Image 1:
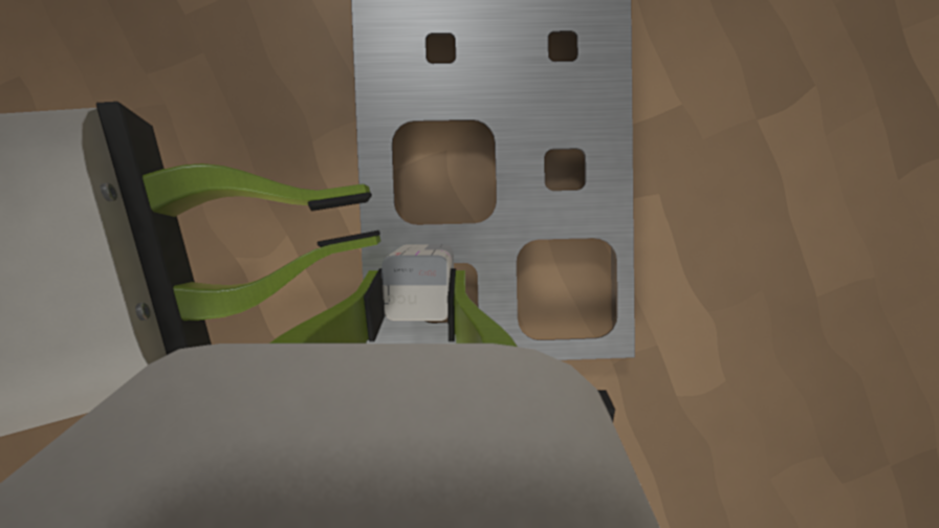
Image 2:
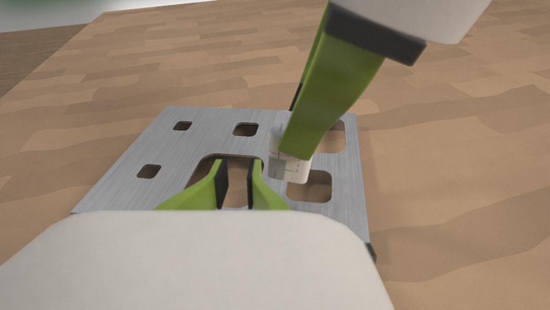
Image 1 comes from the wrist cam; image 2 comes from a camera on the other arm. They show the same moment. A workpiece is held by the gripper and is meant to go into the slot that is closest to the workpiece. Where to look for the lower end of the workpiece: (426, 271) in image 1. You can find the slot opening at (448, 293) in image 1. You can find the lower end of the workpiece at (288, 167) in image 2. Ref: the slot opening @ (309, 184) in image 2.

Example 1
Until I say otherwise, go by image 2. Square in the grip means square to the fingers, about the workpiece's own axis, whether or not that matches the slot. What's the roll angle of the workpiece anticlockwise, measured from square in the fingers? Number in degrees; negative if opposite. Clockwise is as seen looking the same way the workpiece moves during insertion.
0

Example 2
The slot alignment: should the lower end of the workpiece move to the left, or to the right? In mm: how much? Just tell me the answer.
13 mm right

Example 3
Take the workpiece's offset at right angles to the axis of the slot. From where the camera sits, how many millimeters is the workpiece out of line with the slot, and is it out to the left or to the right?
13 mm, to the left

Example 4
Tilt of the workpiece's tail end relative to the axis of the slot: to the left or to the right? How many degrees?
7° right

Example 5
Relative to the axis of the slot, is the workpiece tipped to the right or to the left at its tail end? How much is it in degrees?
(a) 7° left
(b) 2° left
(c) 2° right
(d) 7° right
d

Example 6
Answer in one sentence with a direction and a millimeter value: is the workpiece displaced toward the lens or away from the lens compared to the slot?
It is displaced 7 mm toward the lens.

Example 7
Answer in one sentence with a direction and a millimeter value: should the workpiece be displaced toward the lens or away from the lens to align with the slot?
It should be displaced 7 mm away from the lens.
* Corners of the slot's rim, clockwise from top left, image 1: (417, 264), (477, 262), (479, 322), (419, 324)
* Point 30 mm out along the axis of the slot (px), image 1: (446, 301)
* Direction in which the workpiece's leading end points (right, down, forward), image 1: [0.01, -0.17, 0.99]
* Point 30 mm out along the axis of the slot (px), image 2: (310, 149)
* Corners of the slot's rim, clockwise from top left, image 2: (290, 167), (332, 171), (331, 204), (284, 199)
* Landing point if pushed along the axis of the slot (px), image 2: (289, 192)
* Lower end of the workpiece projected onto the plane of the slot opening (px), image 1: (430, 268)

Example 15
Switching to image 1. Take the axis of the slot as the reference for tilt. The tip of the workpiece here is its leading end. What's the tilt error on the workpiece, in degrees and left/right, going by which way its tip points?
2° right

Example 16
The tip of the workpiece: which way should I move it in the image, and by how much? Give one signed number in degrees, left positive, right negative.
2°
